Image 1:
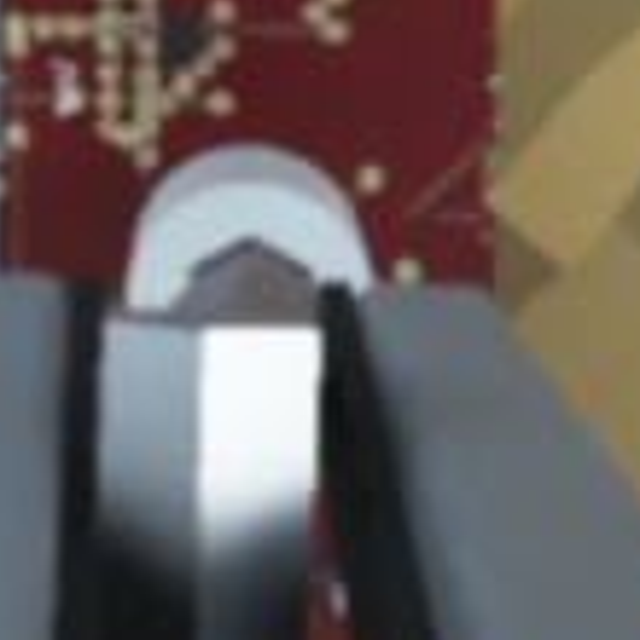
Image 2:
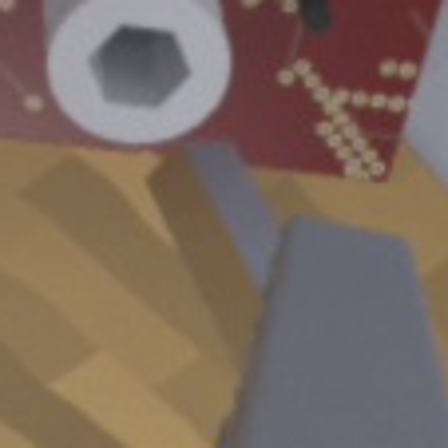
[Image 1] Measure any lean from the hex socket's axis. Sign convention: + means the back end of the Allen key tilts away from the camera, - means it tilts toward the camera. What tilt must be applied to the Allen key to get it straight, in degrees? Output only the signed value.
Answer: +11

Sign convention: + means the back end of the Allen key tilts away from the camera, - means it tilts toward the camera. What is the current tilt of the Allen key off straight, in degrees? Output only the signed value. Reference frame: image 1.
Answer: -11

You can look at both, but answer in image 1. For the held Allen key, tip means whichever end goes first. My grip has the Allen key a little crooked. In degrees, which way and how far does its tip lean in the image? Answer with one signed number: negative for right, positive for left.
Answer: -2°

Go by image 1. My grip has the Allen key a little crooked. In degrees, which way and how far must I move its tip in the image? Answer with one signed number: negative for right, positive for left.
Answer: 2°

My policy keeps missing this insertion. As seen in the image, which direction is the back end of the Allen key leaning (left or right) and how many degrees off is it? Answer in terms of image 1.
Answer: Left, 2 degrees

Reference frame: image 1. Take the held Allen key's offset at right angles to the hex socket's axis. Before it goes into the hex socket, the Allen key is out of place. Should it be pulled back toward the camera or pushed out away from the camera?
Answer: Pushed out

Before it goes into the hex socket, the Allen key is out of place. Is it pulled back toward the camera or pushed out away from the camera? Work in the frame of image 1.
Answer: Pulled back
